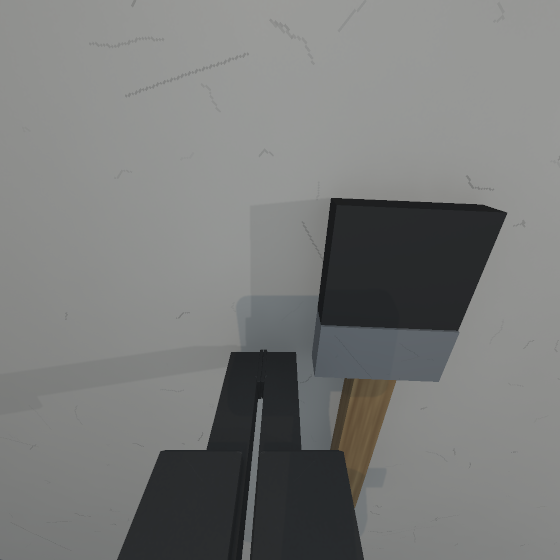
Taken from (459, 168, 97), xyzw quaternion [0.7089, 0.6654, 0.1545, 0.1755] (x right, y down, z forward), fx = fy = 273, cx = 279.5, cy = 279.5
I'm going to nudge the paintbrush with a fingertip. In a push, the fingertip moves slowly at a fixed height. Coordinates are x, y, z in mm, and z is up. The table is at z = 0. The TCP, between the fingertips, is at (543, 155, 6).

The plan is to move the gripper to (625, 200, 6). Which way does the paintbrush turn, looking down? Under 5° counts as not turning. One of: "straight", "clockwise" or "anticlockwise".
anticlockwise
